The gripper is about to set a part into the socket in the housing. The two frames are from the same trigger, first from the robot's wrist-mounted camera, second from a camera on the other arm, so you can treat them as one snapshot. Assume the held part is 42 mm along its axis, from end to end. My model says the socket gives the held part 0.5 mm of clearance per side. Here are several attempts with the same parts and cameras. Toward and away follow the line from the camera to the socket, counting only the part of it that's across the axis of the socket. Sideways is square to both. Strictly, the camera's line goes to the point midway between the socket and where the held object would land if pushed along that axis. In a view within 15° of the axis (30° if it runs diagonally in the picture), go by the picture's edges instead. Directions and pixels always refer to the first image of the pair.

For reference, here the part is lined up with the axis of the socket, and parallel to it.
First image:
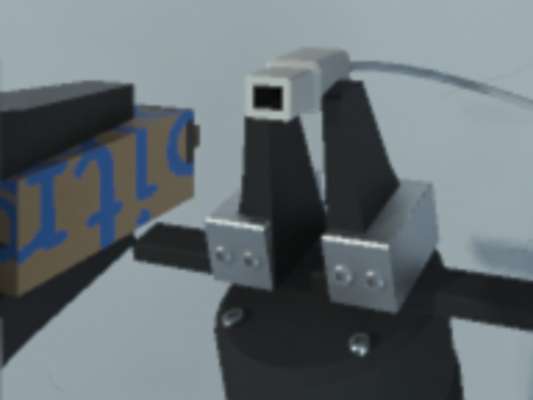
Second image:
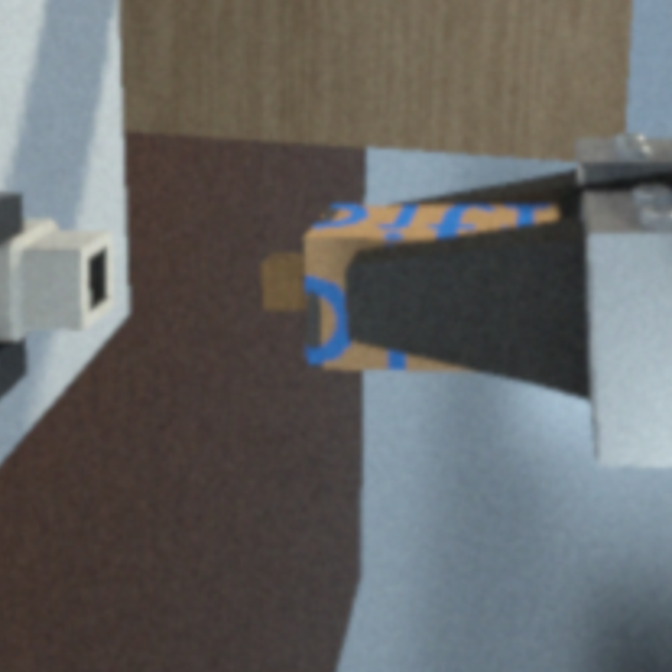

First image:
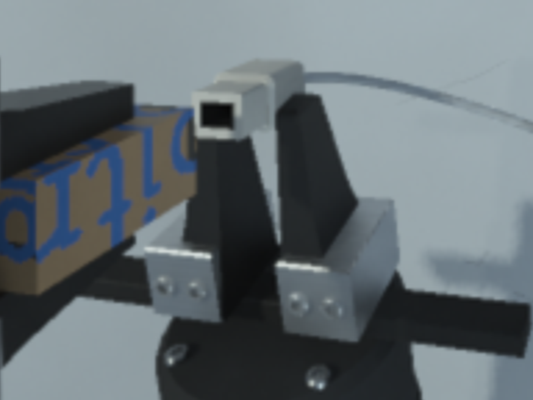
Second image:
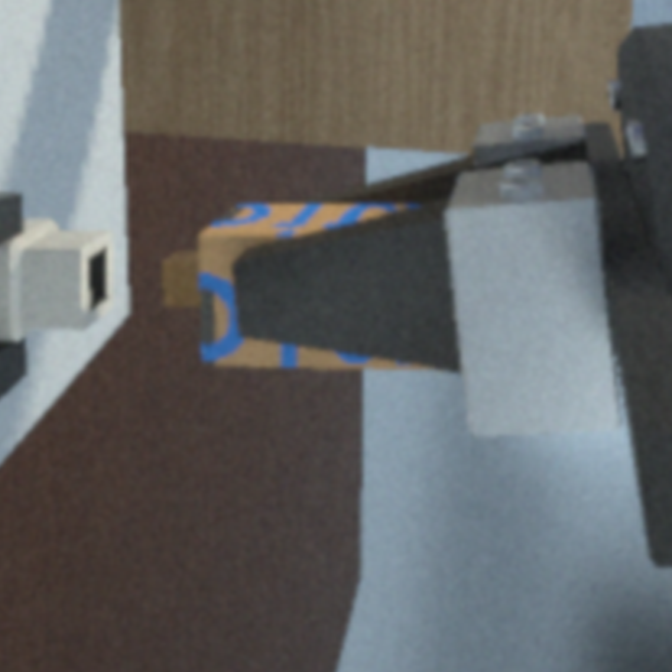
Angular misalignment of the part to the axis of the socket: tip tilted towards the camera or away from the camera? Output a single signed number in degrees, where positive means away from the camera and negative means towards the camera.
0

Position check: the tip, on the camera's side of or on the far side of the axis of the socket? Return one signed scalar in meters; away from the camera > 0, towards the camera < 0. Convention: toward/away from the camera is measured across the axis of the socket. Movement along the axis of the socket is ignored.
0.000

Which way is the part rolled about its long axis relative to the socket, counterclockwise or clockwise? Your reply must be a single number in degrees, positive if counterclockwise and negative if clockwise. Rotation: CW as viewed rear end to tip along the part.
0

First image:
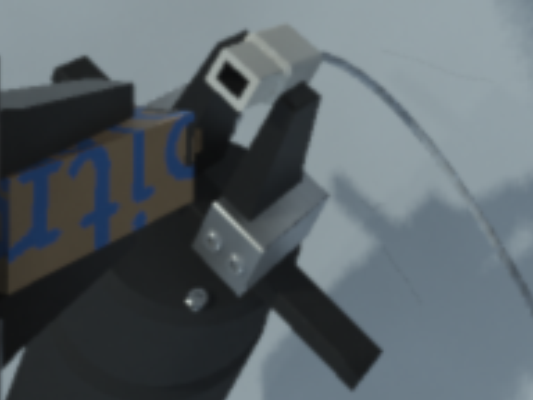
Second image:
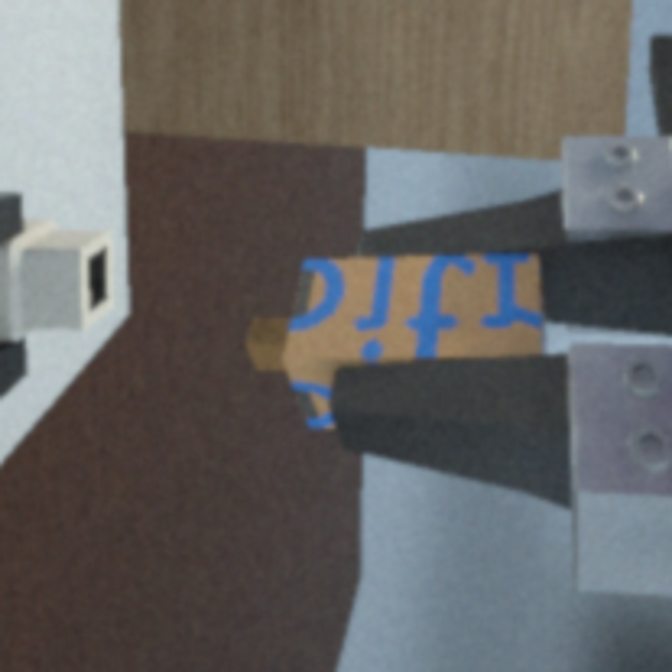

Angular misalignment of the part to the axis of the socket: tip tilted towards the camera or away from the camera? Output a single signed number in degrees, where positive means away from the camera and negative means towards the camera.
-1

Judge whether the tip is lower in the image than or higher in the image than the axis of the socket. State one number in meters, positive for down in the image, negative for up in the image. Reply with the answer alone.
0.007

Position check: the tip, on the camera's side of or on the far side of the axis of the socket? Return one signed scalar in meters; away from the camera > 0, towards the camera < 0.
-0.006

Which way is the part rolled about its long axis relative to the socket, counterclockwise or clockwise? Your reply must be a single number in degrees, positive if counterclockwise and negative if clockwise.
35

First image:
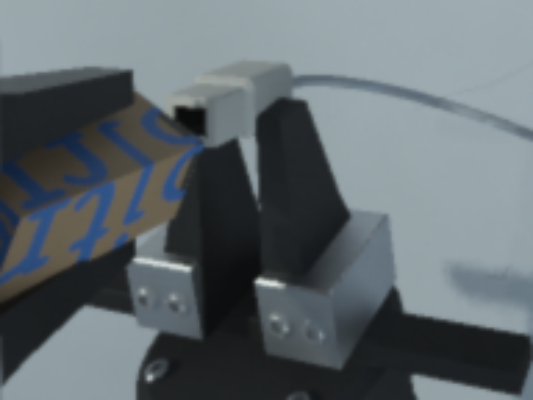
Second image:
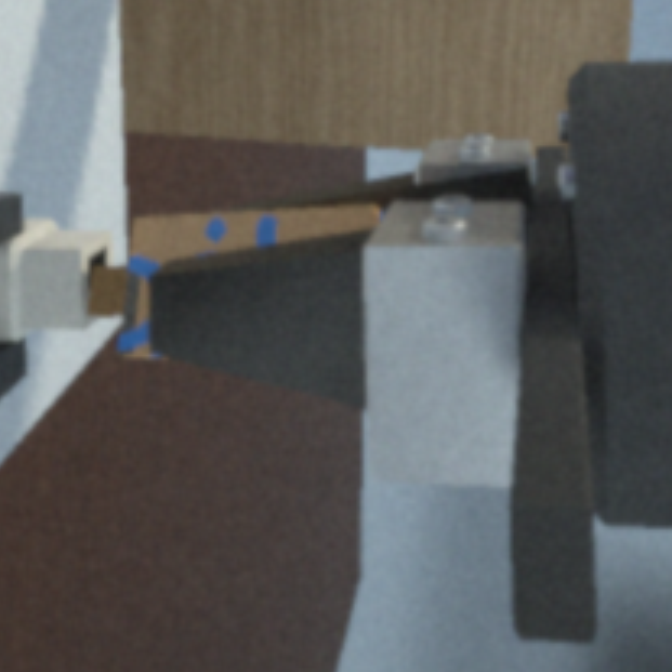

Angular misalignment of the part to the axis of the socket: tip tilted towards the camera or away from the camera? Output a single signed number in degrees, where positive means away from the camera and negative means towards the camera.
-2

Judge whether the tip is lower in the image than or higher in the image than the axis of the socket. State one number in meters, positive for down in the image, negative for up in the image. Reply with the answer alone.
0.003

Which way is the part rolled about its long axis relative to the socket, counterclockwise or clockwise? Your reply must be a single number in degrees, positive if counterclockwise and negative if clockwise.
-26
